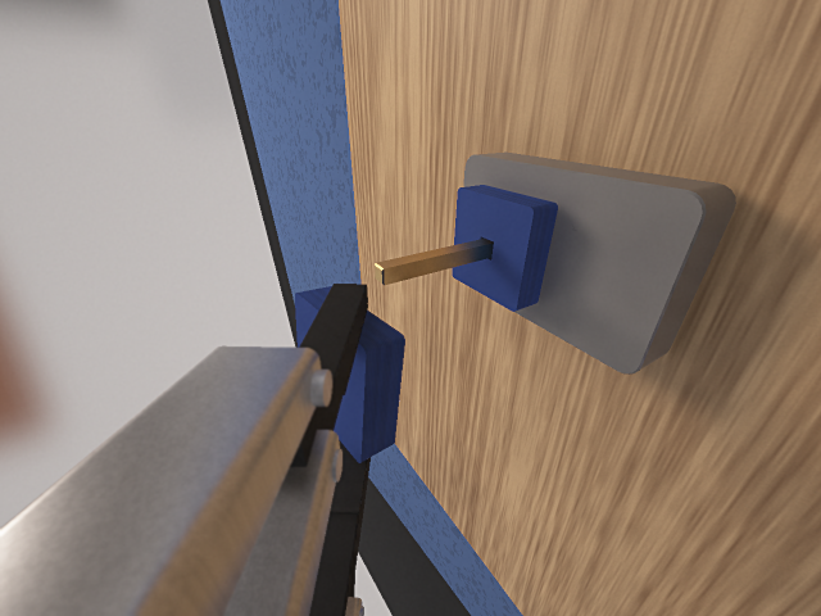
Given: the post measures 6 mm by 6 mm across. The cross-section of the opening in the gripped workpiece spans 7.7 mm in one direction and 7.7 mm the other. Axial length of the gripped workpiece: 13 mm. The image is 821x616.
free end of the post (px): (378, 274)
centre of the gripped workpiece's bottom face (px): (361, 362)
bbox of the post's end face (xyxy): [374, 265, 382, 283]
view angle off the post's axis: 66 degrees
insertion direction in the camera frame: [0.84, -0.27, 0.47]
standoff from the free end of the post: 1.4 cm
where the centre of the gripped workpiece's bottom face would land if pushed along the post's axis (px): (398, 349)

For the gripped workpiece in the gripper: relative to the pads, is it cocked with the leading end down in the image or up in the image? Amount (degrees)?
Can't tell exactly from this view: probably between 16 degrees up and 23 degrees down. I'd look again from closer, or from another side.

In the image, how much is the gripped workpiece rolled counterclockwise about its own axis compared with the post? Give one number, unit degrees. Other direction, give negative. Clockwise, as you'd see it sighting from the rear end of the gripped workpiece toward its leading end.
0

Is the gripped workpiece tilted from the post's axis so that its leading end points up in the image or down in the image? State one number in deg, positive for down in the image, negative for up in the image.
1

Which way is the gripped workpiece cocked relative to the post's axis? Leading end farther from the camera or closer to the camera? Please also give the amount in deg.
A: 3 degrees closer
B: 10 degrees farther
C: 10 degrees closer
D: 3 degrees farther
B

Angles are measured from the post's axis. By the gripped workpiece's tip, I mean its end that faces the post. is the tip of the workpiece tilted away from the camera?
yes
